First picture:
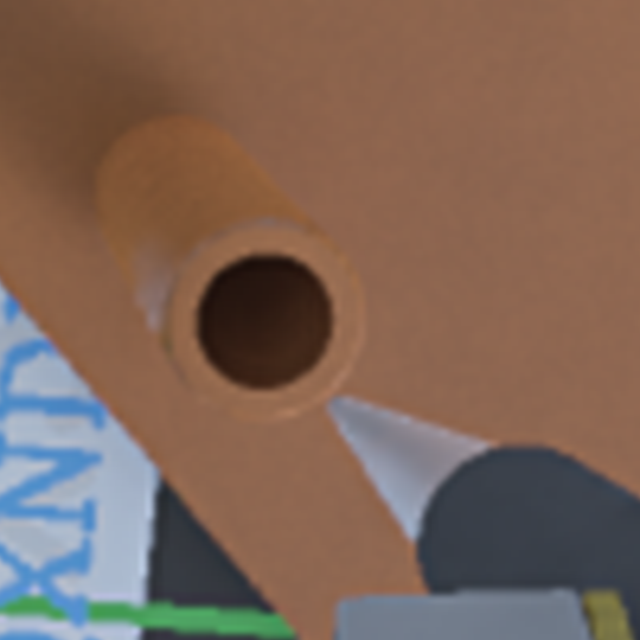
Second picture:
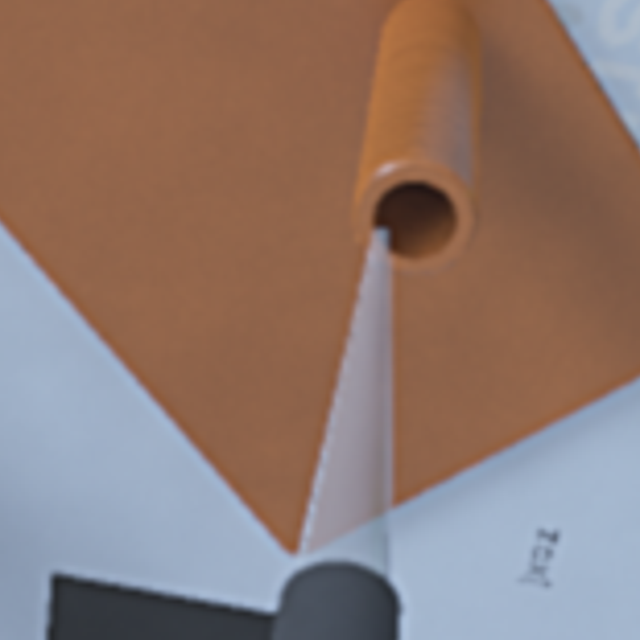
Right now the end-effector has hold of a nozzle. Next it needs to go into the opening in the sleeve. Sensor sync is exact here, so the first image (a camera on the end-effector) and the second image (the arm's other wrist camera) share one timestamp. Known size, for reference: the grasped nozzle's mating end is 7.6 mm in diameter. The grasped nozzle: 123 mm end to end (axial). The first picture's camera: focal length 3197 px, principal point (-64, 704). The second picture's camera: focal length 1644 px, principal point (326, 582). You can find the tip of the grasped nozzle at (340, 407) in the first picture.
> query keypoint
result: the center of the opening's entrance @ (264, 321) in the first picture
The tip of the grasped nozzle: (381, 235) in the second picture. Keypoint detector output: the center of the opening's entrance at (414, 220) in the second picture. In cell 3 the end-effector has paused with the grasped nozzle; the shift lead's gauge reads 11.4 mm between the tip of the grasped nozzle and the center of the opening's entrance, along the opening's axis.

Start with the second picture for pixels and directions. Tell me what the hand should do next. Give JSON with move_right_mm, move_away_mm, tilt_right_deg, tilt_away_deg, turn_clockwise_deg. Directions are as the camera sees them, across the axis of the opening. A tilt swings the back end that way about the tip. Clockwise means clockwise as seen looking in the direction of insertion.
{"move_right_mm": 3.2, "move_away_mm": 3.3, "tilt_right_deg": 0, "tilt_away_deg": -5, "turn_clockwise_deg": 0}
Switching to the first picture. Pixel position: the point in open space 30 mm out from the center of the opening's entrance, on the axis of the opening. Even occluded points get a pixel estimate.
(335, 420)
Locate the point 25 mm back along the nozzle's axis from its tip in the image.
(409, 461)
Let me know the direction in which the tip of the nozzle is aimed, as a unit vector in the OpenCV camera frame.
[-0.03, -0.21, 0.98]
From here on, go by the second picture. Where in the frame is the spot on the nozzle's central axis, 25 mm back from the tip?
(364, 383)
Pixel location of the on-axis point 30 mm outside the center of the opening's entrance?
(402, 361)
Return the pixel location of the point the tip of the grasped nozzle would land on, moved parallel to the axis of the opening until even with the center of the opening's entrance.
(387, 188)
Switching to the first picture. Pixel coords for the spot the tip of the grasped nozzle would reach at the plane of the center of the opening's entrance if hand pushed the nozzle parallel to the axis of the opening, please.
(312, 371)
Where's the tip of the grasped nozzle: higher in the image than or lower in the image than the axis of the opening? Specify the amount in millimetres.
3.3 mm lower
